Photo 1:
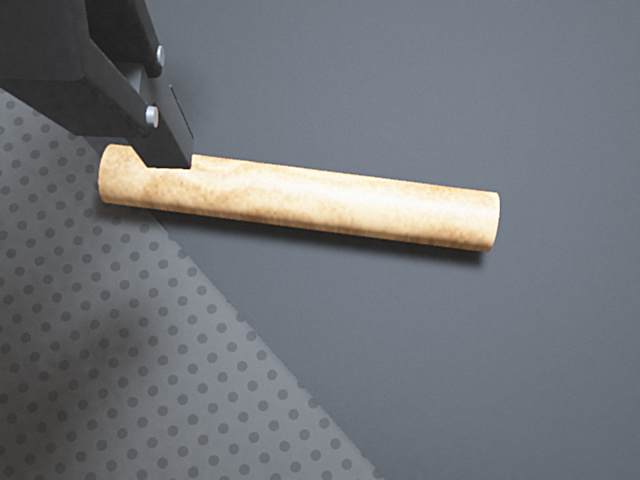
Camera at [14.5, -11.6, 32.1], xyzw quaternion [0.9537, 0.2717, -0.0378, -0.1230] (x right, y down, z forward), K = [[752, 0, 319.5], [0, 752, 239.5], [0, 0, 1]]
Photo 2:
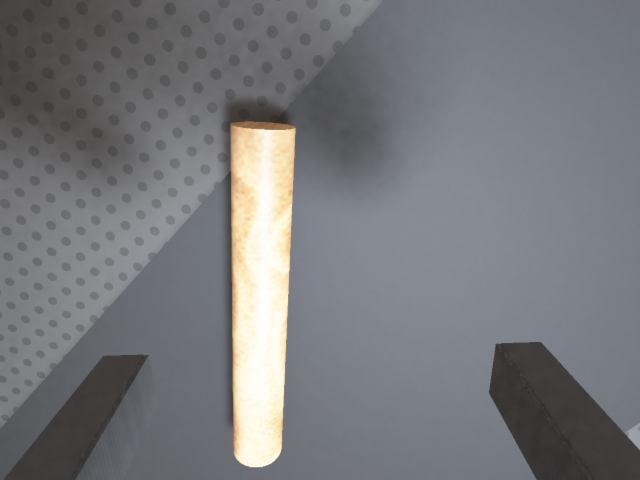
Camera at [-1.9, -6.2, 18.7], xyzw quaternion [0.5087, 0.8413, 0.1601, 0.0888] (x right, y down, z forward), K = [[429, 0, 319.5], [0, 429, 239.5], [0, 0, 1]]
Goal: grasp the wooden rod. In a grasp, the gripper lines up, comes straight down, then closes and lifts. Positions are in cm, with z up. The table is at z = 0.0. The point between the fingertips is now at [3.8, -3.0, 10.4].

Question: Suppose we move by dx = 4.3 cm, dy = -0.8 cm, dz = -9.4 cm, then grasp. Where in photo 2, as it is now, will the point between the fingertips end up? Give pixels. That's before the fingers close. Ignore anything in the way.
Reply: [261, 302]

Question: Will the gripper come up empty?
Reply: No

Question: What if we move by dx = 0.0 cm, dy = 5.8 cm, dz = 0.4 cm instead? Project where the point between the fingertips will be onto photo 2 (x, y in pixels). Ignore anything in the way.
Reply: [528, 471]

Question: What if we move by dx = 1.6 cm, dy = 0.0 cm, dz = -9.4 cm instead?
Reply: [301, 265]
